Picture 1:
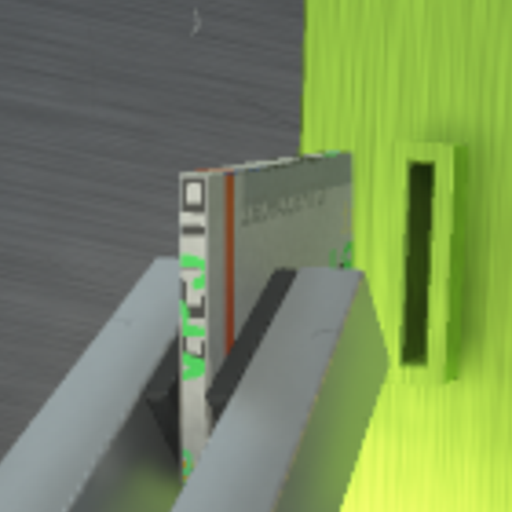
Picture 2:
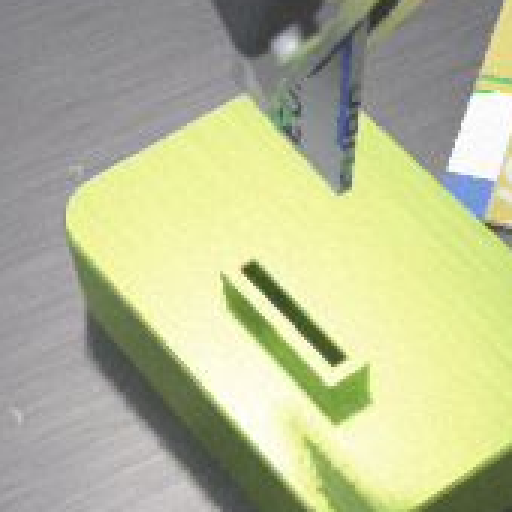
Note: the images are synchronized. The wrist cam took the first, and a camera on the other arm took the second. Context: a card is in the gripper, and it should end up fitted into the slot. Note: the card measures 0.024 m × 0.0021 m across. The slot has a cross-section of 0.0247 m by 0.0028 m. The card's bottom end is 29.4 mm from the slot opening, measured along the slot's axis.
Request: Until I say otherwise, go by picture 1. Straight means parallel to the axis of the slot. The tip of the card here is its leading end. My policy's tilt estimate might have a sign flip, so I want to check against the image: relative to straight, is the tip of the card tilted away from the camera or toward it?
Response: The tip is tilted away from the camera.
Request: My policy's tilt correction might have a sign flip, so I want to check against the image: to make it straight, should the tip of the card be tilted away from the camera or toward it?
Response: The tip should be tilted toward the camera.
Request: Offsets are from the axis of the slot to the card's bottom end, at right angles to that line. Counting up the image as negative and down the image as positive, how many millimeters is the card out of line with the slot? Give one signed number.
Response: -0.7 mm
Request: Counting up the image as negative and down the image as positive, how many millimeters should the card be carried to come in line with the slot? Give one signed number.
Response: +0.7 mm
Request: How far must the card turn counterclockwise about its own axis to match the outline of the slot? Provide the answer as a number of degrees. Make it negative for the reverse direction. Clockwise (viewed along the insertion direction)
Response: 0
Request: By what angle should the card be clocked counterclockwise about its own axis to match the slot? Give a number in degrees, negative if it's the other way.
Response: 0
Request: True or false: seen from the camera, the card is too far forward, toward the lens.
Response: True
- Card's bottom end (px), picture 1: (342, 271)
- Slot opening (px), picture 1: (416, 264)
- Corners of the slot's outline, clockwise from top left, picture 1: (409, 162), (432, 164), (423, 364), (401, 363)
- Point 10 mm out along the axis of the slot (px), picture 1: (386, 270)
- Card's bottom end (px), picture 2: (290, 135)
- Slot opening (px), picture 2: (292, 312)
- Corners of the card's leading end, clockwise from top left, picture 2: (231, 82), (244, 75), (351, 191), (338, 198)
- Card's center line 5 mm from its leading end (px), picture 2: (292, 102)
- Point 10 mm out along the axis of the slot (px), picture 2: (289, 263)
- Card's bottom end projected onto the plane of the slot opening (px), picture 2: (300, 298)
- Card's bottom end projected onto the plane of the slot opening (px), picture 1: (438, 254)
